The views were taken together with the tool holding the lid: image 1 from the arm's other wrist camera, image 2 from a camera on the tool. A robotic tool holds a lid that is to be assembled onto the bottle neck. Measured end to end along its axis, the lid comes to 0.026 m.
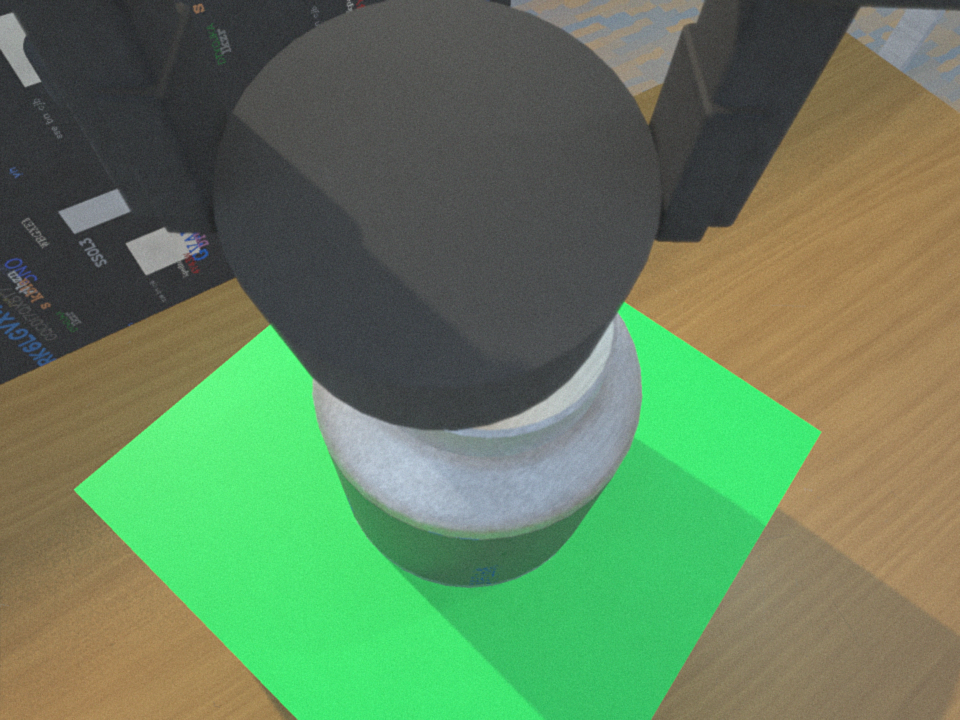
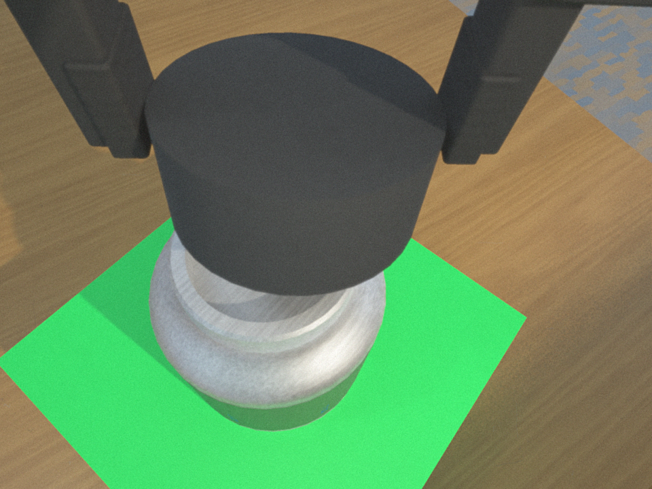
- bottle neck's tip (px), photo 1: (486, 311)
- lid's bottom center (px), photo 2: (296, 196)

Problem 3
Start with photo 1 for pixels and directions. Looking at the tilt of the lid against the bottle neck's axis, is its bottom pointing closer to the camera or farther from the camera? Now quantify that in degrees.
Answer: farther, 11.9°
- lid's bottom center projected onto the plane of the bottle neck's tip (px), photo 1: (443, 324)

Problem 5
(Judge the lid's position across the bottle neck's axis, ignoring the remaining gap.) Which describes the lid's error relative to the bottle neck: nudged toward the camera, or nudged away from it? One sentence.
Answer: It's nudged toward the camera.

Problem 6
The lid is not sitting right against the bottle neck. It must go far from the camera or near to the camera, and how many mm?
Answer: Far from the camera, by 3.7 mm.
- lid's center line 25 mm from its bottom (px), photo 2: (299, 105)
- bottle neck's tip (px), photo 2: (265, 247)
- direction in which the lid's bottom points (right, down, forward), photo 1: [-0.03, 0.30, 0.95]

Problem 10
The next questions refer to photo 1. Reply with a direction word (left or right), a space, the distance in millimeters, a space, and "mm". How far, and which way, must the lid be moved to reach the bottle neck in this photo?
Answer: right 8.3 mm

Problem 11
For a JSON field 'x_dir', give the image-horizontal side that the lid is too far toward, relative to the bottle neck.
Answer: left
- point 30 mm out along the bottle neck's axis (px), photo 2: (256, 181)
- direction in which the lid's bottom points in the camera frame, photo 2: [-0.08, 0.65, 0.75]
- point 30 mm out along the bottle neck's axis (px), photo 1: (498, 207)
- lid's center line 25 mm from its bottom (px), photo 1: (440, 178)
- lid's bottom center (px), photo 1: (444, 261)

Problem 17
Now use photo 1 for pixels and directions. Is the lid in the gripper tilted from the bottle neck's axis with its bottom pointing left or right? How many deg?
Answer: right, 0.9°

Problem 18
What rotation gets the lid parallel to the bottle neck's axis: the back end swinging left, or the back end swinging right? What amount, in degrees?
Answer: right, 0.9°
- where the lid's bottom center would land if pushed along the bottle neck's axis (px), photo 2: (296, 237)
